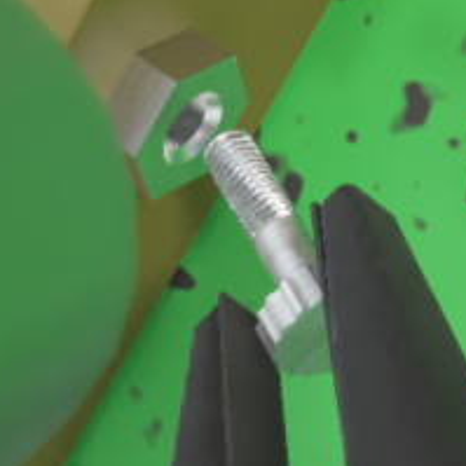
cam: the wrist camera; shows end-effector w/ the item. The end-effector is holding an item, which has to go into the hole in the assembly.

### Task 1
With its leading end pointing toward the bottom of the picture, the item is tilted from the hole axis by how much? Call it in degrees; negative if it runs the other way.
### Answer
-19
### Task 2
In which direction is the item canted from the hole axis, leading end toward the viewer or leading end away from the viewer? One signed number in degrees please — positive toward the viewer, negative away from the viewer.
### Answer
-12
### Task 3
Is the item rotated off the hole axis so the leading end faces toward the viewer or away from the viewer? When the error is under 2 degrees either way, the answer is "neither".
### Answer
Away
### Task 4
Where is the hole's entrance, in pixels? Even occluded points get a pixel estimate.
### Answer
[192, 128]
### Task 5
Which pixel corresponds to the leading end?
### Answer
[226, 147]
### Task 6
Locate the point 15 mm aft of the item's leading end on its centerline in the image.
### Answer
[296, 265]
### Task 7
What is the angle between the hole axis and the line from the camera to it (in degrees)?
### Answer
61 degrees
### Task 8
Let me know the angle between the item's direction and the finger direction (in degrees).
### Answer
31 degrees
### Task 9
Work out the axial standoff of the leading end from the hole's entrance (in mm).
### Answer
4.4 mm
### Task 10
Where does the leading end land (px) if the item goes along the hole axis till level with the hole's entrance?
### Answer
[192, 124]
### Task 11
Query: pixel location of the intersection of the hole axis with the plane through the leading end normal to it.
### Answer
[227, 152]
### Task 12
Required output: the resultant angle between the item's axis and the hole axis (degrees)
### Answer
22 degrees
